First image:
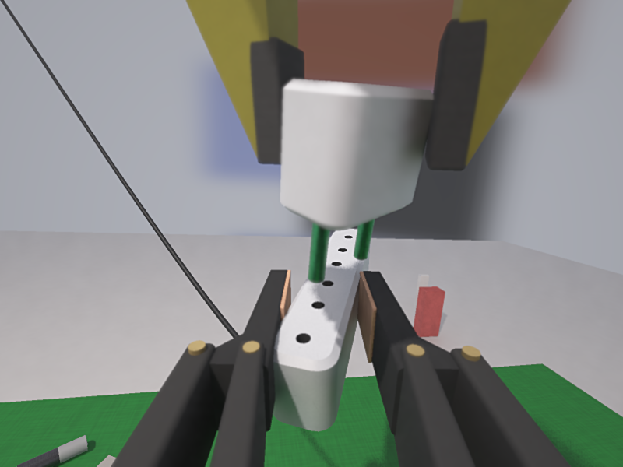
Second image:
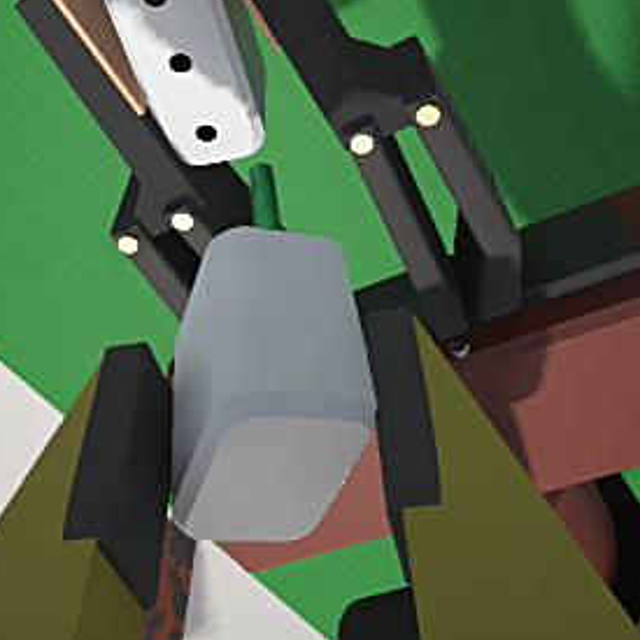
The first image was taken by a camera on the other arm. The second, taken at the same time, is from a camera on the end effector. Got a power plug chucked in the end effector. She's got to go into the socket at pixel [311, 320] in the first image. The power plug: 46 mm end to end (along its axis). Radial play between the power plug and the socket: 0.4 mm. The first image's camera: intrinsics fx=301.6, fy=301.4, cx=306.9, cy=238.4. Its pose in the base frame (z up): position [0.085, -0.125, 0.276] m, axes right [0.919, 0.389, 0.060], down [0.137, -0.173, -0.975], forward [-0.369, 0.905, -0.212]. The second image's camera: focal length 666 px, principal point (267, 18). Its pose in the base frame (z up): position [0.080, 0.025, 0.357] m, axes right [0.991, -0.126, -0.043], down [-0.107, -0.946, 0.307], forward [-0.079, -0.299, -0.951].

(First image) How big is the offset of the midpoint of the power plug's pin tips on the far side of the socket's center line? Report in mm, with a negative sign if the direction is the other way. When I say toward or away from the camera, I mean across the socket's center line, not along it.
-10.5

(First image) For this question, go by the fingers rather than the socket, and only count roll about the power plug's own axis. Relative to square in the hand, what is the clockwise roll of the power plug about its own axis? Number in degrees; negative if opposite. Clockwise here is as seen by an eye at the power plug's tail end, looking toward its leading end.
29

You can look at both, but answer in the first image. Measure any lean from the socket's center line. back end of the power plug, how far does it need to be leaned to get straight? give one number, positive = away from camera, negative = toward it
+5°

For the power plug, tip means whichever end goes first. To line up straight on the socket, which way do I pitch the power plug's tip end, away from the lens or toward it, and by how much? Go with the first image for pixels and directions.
Toward the lens, 5°

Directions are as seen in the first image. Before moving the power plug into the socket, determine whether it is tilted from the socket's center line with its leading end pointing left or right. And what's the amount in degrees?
5° left

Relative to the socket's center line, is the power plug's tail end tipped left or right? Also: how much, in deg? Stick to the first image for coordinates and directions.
5° right

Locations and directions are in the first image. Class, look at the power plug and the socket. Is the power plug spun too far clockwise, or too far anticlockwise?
clockwise

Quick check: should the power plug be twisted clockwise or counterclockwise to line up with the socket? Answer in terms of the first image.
counterclockwise

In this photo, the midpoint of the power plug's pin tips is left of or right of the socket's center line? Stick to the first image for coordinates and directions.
Right
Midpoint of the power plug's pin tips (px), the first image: (339, 267)
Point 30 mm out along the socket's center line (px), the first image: (310, 242)
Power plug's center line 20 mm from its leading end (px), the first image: (348, 201)
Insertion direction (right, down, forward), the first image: [0.02, 0.92, 0.38]
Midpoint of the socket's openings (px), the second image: (193, 99)
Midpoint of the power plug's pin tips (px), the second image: (247, 207)
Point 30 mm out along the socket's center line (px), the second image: (174, 199)
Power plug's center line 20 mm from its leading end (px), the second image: (256, 301)
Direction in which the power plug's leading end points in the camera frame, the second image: [-0.10, -0.51, 0.86]
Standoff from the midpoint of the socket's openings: 26.6 mm
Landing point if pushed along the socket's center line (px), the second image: (252, 119)
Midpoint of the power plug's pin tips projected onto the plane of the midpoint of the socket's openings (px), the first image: (337, 341)
